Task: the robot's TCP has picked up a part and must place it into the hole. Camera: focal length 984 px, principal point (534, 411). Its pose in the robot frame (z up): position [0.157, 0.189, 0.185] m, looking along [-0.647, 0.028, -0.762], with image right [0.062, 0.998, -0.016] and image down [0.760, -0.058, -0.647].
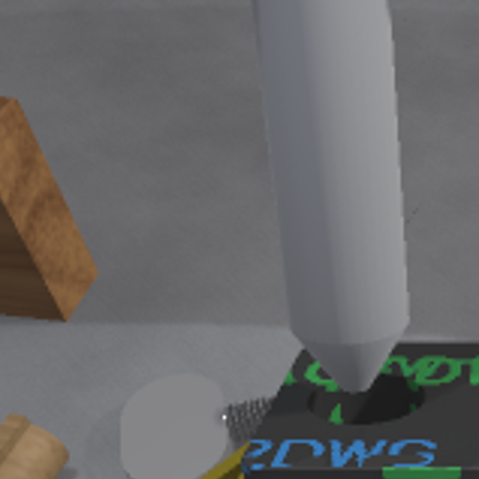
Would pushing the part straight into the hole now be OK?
Not yet. Shift the part 1.5 mm right and 1.7 mm farther from the camera. Then push it straight in.
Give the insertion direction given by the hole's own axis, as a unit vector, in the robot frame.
[0.39, -0.04, -0.92]
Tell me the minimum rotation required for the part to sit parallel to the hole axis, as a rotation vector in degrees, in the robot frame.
[0, 0, 0]
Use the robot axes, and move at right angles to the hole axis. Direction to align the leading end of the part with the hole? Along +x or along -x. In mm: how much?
-x, 1.7 mm
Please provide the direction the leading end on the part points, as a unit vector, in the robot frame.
[0.39, -0.04, -0.92]
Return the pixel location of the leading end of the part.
(355, 386)
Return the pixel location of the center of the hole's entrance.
(367, 398)
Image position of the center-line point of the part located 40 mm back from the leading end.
(328, 84)
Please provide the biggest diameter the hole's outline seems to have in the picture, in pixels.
119 px
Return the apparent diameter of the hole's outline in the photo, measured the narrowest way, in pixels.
50 px
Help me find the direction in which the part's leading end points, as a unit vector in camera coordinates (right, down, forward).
[0.00, 0.90, 0.44]
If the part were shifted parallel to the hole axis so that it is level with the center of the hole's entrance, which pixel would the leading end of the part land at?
(357, 403)
